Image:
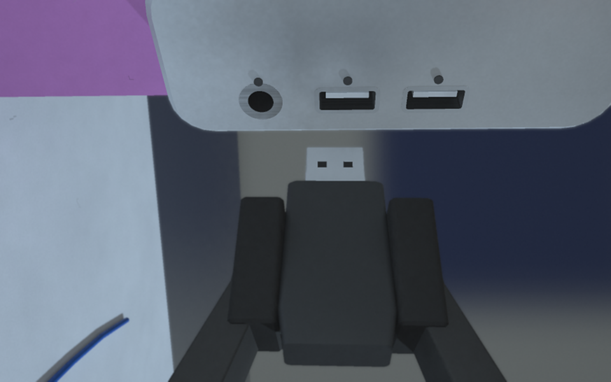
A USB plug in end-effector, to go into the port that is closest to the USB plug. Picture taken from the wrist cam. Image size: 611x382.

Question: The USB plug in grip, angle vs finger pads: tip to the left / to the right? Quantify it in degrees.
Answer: 0 degrees
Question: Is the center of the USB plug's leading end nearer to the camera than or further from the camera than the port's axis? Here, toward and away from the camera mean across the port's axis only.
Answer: further
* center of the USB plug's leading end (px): (334, 154)
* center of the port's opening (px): (347, 100)
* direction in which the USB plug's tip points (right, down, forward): [0.03, -0.70, 0.71]
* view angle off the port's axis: 35 degrees
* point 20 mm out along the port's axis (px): (349, 159)
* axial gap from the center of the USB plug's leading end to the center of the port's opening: 11.6 mm
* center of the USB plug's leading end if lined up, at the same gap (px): (348, 133)
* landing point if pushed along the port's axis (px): (334, 121)
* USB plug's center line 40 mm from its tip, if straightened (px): (336, 317)
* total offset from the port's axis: 6.5 mm
